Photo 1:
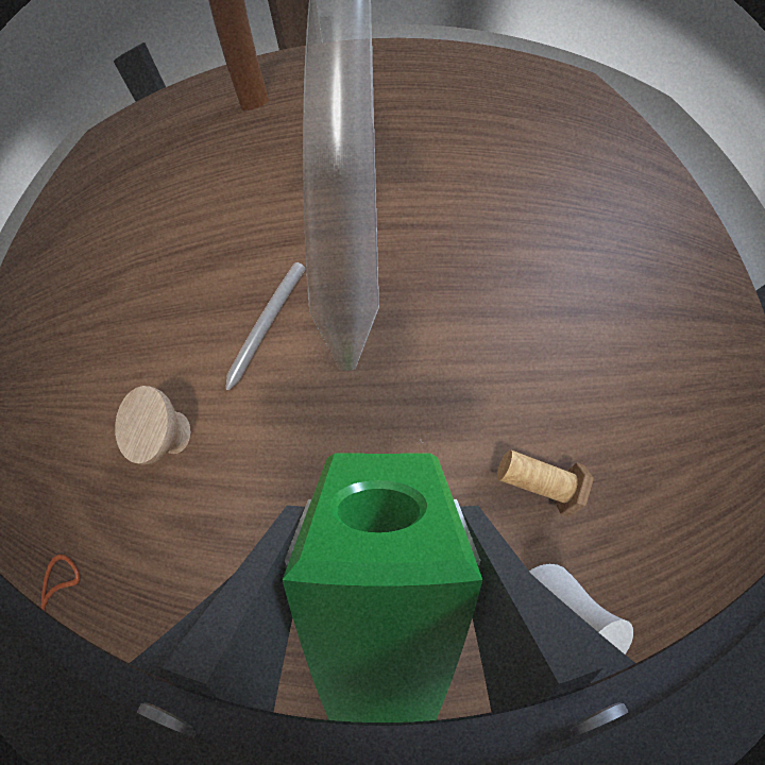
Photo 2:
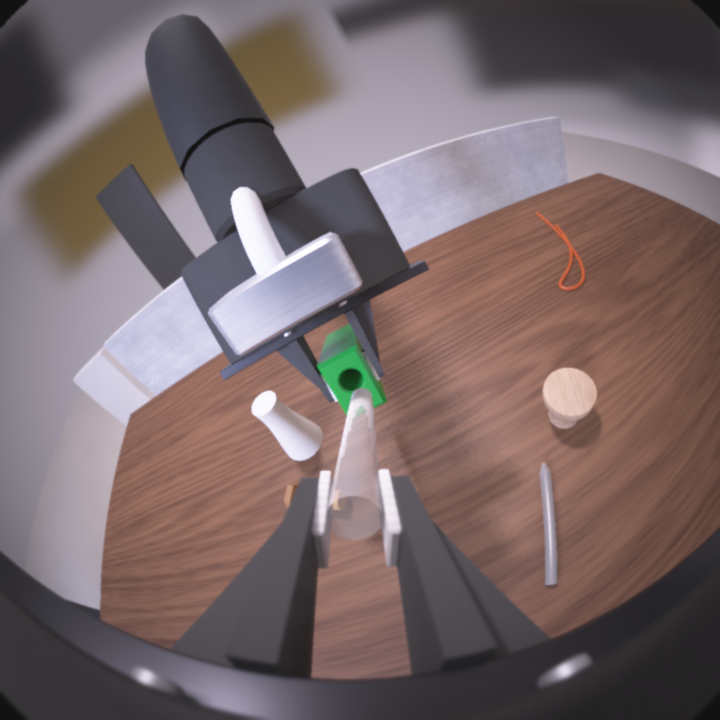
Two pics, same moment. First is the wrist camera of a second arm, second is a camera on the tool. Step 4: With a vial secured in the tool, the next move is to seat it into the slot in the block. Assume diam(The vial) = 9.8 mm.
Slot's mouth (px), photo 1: (378, 503)
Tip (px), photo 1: (347, 368)
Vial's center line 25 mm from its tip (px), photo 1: (339, 194)
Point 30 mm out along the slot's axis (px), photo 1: (377, 311)
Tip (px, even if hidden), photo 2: (362, 394)
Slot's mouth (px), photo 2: (351, 380)
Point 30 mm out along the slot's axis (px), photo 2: (352, 401)
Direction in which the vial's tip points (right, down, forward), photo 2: [0.02, -0.10, 0.99]
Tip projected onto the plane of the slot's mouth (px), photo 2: (360, 379)
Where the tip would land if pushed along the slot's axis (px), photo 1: (351, 496)
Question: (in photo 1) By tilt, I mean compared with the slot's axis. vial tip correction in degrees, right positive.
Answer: -2.1
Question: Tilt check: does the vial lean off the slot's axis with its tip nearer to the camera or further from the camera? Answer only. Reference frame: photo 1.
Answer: Further
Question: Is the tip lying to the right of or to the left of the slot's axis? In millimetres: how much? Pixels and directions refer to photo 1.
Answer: 4.4 mm left
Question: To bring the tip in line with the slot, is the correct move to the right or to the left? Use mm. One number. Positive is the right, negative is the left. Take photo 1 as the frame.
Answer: 4.4
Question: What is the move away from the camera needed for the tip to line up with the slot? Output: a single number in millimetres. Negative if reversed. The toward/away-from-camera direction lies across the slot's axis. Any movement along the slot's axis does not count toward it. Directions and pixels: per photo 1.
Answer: -2.2
